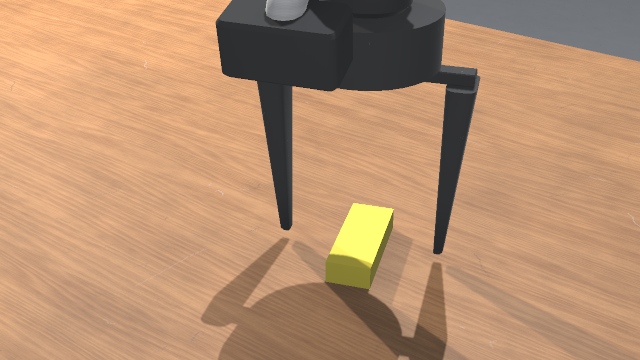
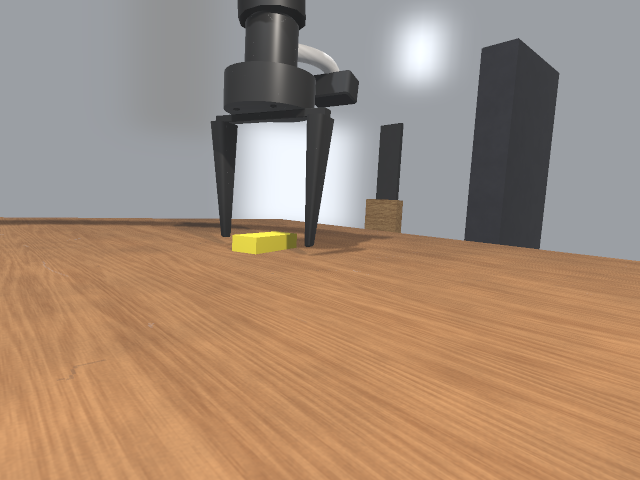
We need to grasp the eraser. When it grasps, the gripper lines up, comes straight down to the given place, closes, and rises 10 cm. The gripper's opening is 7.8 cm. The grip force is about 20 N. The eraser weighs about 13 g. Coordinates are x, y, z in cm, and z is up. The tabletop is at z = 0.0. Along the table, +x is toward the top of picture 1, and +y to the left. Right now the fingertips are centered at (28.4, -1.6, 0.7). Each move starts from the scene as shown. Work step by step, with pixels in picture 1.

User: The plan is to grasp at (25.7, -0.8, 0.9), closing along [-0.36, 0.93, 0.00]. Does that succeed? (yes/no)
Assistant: Open fingertips: (272, 282) and (416, 249)
Their height above the table: 0.9 cm
Way in: clear.
The fingers overlap it by 0.3 cm from their tips.
They meet a corner or a slope.
That's too steep for friction to hold.
Answer: no

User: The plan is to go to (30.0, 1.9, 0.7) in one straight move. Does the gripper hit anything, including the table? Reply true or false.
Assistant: Path of the gripper's tip: (360, 238) to (295, 222)
Height above the table: 0.7 cm to 0.7 cm
After 2.8 cm, a finger hits the eraser at (385, 226).
Answer: true
